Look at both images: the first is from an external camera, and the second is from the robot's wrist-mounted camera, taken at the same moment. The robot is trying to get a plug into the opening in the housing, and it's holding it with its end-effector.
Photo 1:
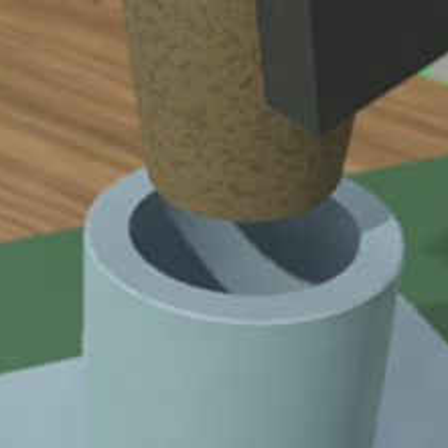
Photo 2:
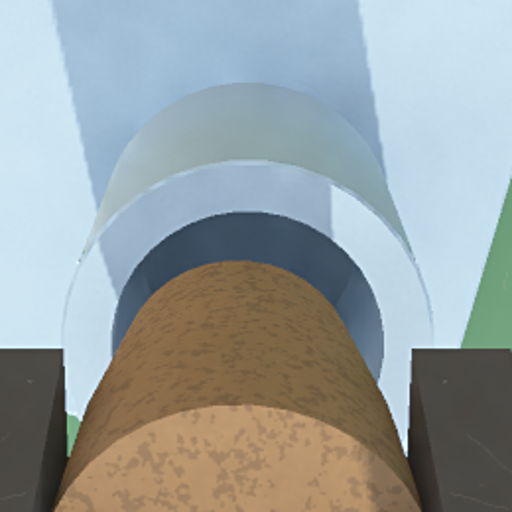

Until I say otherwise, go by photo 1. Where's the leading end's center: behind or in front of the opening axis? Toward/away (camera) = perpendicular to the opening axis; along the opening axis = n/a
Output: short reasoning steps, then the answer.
Photo 1: leading end at [244, 166], opening at [244, 230]
Photo 2: leading end at [237, 372], opening at [247, 344]
Let g be the gap along the axis, d the offset away from photo 1's camera, and s the offset to the right in photo 1
s ≈ -0.7 mm
In photo 1 it looks 7.4 mm out along the axis: 0.86 g + 0.52 d = 7.4
In photo 2 it looks 2.7 mm out along the axis: 0.33 g - 0.65 d - 0.69 s = 2.7
Solving: g = 8.2 mm, d = 0.7 mm
Answer: behind

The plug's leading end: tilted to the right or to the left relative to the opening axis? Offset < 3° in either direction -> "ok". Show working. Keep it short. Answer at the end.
Leading end at [244, 166]
10 mm back along its center line: [247, 90]
If it were straight, that would be at [250, 88]
The difference has a component of 3.4 px to the left
At about 8.74 px/mm, that's 3.4 / 8.74 = 0.4 mm
Its tail end leans asin(0.4 / 10) = 2° that way, so its leading end points to the right
Answer: ok

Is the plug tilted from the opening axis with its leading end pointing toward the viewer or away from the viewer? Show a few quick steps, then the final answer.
Leading end at [244, 166]
10 mm back along its center line: [247, 90]
If it were straight, that would be at [250, 88]
The difference has a component of 1.8 px toward the viewer
At about 4.08 px/mm, that's 1.8 / 4.08 = 0.4 mm
Its tail end leans asin(0.4 / 10) = 2° that way, so its leading end points away from the viewer
Answer: away

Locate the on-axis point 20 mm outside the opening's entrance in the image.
[257, 77]

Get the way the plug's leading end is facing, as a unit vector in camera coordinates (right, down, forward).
[0.01, 0.70, 0.71]

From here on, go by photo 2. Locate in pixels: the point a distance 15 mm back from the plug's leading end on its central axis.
[237, 442]

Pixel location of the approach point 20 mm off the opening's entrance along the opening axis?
[247, 419]

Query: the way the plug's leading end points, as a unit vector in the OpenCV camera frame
[0.00, -0.17, 0.99]

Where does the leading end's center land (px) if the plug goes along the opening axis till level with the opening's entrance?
[238, 344]

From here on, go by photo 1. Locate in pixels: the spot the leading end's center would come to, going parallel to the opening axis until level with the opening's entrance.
[239, 227]
